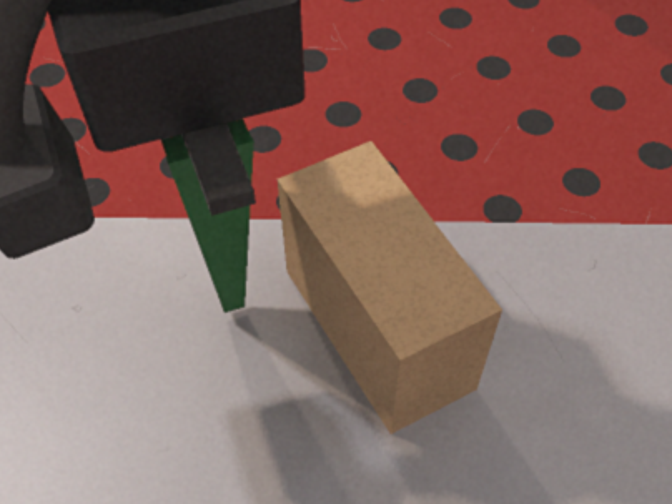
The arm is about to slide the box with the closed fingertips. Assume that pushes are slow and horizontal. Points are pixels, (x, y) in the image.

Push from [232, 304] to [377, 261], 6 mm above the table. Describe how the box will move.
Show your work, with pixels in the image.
In the image, it goes mostly right.
The center of mass is at [380, 288]. Projected to the push's height, it's at [378, 320].
The push's line passes above the center of mass.
Pushing right, above the center of mass, turns it clockwise.
Answer: It slides, and turns clockwise by about 45° (seen from above).
